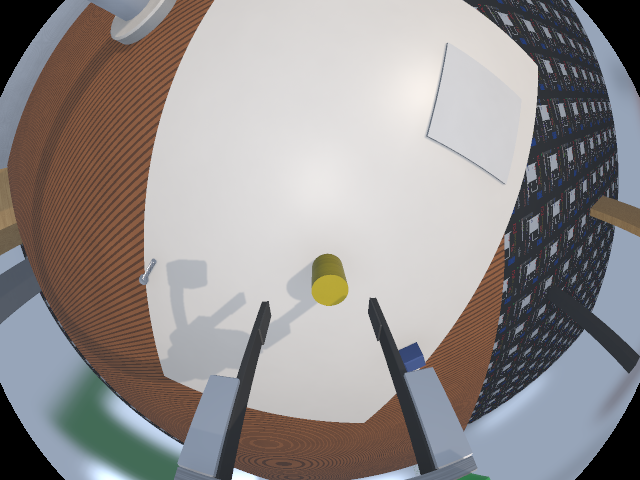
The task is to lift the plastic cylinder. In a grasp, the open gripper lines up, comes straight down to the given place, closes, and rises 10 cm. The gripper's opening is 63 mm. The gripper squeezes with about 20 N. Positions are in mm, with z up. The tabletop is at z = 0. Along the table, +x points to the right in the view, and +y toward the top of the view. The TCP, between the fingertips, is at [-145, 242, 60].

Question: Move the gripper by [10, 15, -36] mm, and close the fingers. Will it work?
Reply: No
